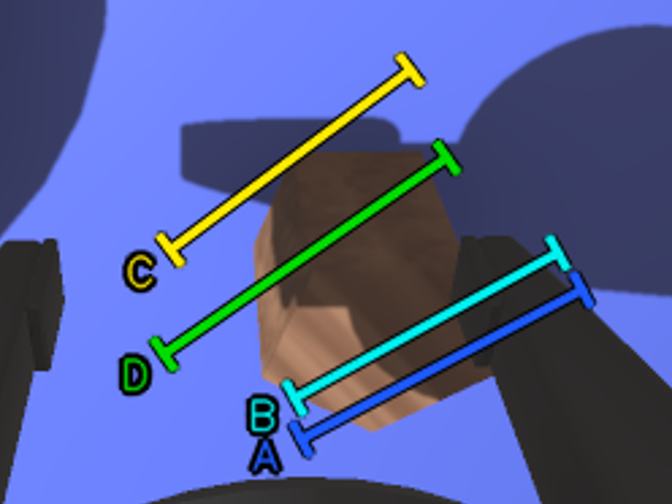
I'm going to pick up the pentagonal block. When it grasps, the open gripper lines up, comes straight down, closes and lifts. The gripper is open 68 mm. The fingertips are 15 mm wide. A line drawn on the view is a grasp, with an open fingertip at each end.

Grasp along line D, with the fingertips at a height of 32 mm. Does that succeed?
No
